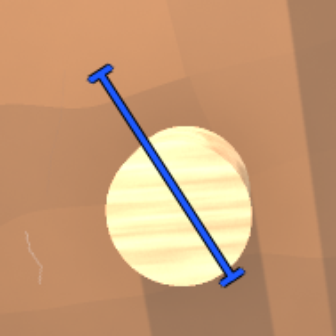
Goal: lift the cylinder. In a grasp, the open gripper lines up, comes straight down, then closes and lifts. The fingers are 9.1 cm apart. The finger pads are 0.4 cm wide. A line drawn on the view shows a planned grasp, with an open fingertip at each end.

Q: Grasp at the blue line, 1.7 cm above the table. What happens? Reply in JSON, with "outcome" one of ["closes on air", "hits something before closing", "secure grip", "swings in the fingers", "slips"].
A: {"outcome": "secure grip"}
